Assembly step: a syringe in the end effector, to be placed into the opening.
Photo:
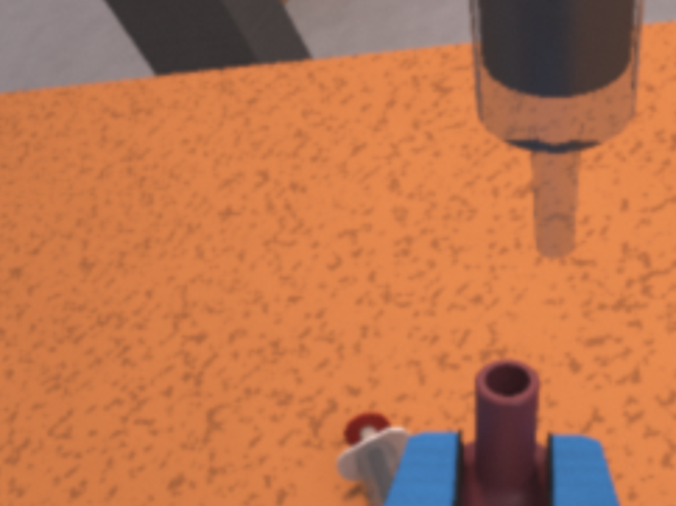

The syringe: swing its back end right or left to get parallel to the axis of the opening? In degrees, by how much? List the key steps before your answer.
Tip at [554, 245]
20 mm back along its center line: [555, 102]
If it were straight, that would be at [565, 92]
The difference has a component of 9.8 px left
At about 9.53 px/mm, that's 9.8 / 9.53 = 1.0 mm
Its back end leans asin(1.0 / 20) = 3° that way, so its tip points right
So: right, 3°
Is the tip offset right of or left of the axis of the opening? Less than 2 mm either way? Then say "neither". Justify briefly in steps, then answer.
Tip at [554, 245], opening at [507, 380]
Gap along the axis ≈ 25.0 mm
Pushed straight in, it lands at [544, 392]
Its miss has a component of 37.1 px right
Scale that way ≈ 7.2 px/mm
Offset = 37.1 / 7.2 = 5.2 mm
So: right
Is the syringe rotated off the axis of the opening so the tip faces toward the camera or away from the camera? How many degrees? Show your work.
If it were straight, the syringe would be seen about 53° from end-on
It's seen about 47° from end-on
Its back end leans 53 - 47 = 6° toward the camera, so its tip points away from the camera
So: away, 6°
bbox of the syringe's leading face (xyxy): [535, 233, 573, 259]
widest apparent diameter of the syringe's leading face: 38 px
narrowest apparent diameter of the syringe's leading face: 26 px
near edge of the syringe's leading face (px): [554, 259]
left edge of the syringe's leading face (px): [535, 245]
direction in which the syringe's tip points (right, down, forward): [0.03, 0.59, 0.81]
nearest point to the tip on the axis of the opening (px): [512, 233]
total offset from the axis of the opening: 5.5 mm
